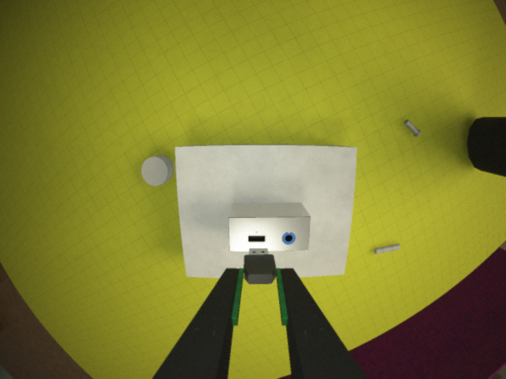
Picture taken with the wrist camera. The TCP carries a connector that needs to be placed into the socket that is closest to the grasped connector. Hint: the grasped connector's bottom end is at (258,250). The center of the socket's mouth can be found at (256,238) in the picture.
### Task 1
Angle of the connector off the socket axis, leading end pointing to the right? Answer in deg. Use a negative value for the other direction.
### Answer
-1
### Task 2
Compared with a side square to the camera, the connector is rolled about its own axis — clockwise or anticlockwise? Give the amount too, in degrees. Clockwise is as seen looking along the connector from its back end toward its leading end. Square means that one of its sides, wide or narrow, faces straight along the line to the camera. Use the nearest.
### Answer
clockwise, 4°
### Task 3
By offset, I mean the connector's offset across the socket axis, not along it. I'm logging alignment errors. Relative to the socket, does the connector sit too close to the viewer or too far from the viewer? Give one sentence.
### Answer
It sits too close to the viewer.
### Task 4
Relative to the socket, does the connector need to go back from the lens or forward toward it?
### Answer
Back from the lens, 3.9 mm.
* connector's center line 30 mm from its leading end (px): (260,277)
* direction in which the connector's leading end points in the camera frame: [-0.04, -0.25, 0.97]
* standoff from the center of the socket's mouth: 28.3 mm
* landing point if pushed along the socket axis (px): (257,233)
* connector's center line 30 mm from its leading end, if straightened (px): (259,276)
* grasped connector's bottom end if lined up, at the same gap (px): (257,256)
